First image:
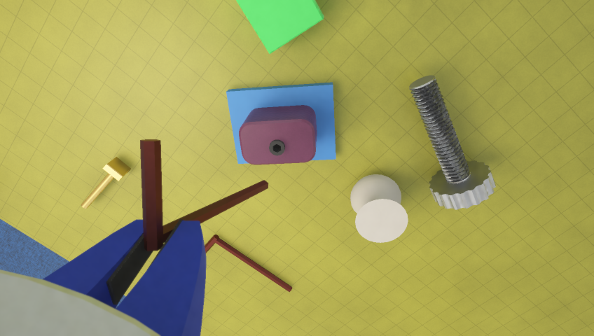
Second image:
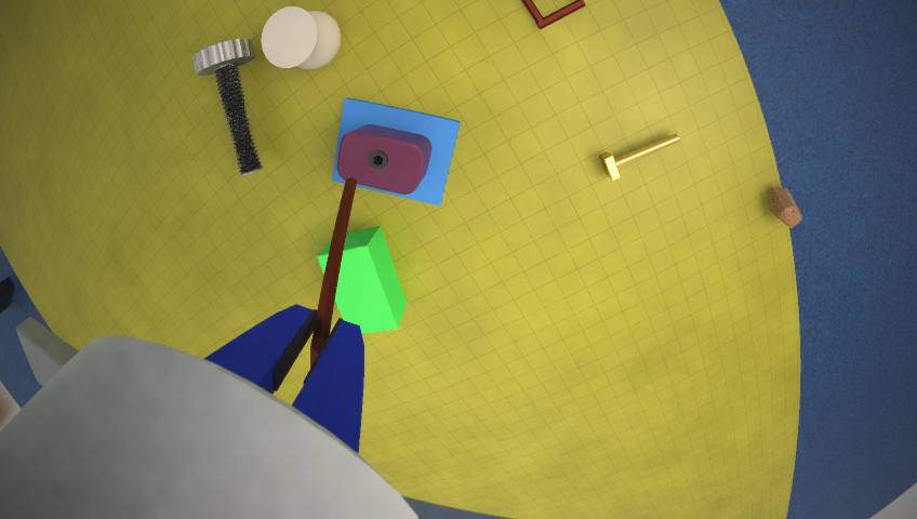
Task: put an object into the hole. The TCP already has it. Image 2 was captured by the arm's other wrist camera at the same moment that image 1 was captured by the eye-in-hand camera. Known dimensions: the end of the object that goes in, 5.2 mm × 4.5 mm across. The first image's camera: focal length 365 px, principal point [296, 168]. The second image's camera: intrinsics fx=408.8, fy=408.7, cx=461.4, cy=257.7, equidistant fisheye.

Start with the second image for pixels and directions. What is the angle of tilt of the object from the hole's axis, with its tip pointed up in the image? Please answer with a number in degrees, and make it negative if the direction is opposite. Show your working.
Tip at [351, 182]
50 mm back along its center line: [332, 272]
If it were straight, that would be at [298, 226]
The difference has a component of 50.1 px down in the image
At about 3.04 px/mm, that's 50.1 / 3.04 = 16.5 mm
Its rear end leans asin(16.5 / 50) = 19° that way, so its tip points up in the image
Answer: +19

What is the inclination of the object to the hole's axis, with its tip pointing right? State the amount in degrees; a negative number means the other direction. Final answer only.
-8
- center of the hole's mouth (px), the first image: [276, 148]
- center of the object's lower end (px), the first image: [264, 185]
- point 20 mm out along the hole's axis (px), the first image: [272, 162]
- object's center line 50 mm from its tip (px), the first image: [208, 212]
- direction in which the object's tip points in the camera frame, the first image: [0.31, -0.15, 0.94]
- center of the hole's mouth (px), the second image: [378, 160]
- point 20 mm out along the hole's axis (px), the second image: [366, 169]
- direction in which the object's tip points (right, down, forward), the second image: [-0.08, -0.70, 0.71]
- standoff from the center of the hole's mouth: 44.8 mm
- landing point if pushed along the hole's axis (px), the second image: [379, 159]
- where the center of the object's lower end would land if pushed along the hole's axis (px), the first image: [275, 149]

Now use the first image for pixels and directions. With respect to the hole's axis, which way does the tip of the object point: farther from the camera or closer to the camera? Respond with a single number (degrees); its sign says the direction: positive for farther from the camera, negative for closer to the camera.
+11

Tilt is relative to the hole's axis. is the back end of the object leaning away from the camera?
no
